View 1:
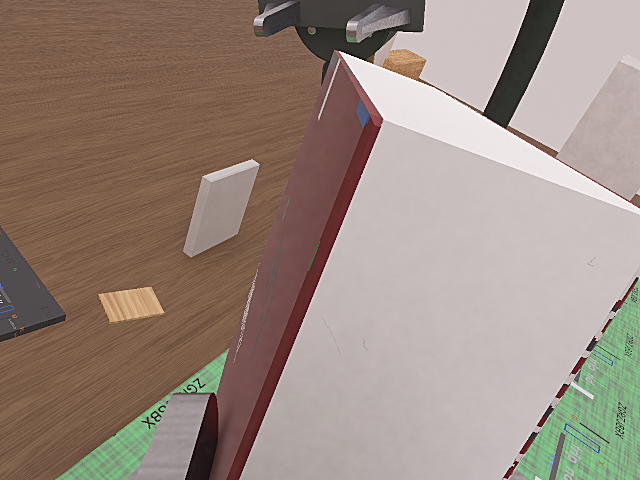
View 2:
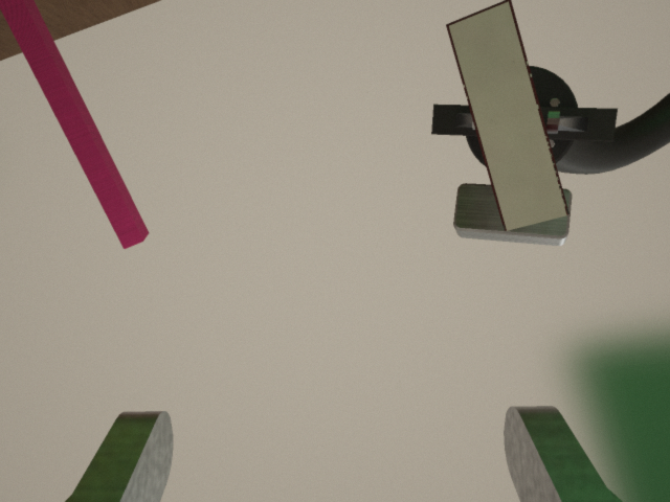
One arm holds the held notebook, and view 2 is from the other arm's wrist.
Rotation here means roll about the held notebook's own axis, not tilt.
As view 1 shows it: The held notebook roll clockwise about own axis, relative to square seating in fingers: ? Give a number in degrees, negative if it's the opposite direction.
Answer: +20.7

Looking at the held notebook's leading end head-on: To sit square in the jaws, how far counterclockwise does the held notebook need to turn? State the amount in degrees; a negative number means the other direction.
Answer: -20.7

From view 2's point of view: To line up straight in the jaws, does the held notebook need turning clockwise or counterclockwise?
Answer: Clockwise

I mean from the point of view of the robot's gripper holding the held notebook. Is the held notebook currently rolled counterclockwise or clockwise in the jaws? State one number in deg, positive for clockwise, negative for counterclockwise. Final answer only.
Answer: +20.7
